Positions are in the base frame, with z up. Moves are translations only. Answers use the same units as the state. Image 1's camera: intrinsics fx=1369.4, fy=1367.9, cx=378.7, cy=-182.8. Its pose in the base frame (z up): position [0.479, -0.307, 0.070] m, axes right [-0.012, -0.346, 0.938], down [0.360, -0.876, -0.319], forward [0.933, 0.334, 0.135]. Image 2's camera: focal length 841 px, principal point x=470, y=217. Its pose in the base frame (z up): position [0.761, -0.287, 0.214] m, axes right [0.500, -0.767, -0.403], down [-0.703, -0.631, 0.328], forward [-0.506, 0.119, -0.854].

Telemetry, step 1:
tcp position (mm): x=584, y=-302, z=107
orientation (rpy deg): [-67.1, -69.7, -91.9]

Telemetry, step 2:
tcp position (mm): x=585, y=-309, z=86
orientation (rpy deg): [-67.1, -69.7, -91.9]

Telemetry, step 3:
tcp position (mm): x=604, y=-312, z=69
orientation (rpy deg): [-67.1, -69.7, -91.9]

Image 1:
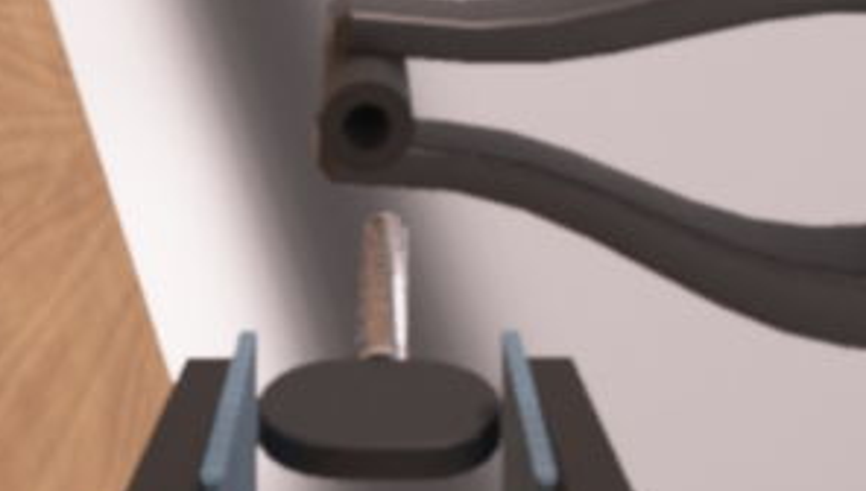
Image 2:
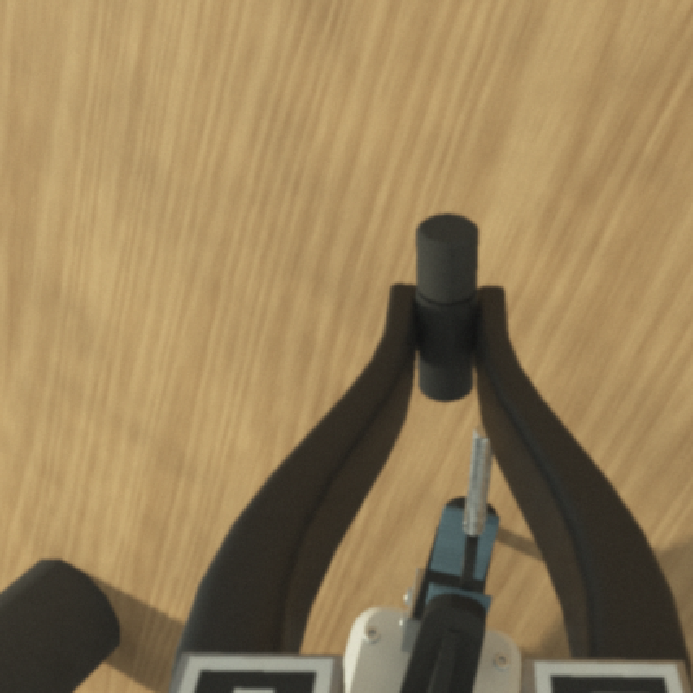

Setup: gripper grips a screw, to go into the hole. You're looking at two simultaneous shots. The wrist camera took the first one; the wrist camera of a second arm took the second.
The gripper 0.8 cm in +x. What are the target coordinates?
x=612, y=-312, z=69

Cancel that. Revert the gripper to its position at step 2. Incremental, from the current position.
x=-19, y=3, z=17

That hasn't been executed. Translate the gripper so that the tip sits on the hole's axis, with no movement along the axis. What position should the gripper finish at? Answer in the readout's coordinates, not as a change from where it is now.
x=600, y=-304, z=70
